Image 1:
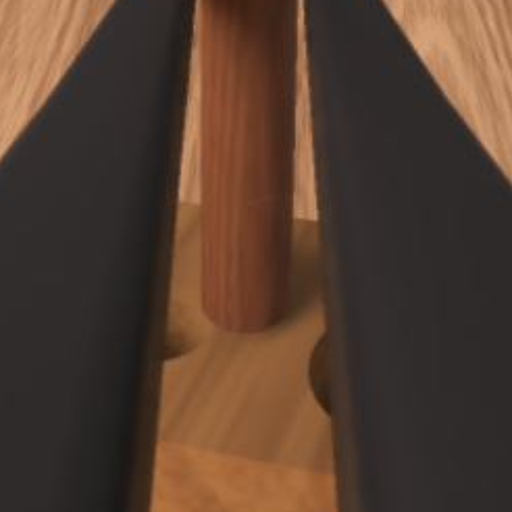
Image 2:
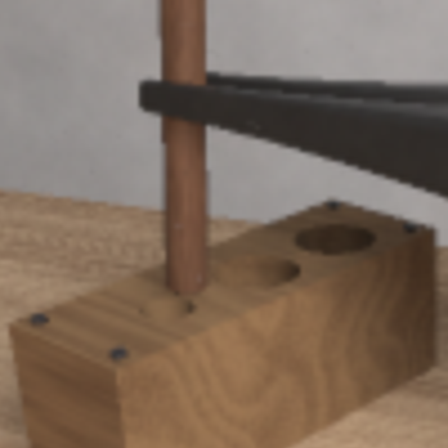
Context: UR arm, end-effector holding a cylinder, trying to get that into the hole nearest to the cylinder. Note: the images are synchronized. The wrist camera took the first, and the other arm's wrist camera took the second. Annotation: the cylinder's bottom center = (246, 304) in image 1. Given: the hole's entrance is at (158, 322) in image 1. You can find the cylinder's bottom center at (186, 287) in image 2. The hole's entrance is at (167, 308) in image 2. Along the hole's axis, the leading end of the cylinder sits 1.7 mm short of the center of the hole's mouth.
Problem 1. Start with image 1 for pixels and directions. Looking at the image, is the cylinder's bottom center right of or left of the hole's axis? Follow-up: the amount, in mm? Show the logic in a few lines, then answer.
Bottom at (246, 304), hole at (158, 322)
Gap along the axis ≈ 1.7 mm
Pushed straight in, it lands at (247, 316)
Its miss has a component of 88.5 px right
Scale that way ≈ 8.35 px/mm
Offset = 88.5 / 8.35 = 10.6 mm
=> Right, 10.6 mm

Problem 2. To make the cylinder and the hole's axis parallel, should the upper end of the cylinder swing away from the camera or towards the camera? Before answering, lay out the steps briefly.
If it were straight, the cylinder would be seen about 53° from end-on
It's seen about 50° from end-on
Its upper end leans 53 - 50 = 3° towards the camera, so its bottom points away from the camera
=> Away

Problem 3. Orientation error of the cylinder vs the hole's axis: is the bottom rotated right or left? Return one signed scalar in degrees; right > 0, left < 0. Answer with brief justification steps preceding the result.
Bottom at (246, 304)
30 mm back along its center line: (248, 86)
If it were straight, that would be at (232, 79)
The difference has a component of 15.1 px right
At about 8.77 px/mm, that's 15.1 / 8.77 = 1.7 mm
Its upper end leans asin(1.7 / 30) = 3° that way, so its bottom points left
=> -3
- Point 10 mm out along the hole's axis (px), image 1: (153, 250)
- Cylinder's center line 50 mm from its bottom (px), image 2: (184, 93)
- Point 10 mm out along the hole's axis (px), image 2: (163, 272)
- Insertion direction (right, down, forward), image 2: [0.01, 0.87, 0.50]
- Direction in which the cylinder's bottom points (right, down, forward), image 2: [-0.07, 0.88, 0.46]
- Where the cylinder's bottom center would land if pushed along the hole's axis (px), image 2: (187, 293)

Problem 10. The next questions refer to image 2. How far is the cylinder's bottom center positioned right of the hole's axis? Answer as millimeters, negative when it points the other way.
5.5

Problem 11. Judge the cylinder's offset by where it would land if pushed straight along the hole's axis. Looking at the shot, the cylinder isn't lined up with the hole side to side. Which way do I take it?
Left
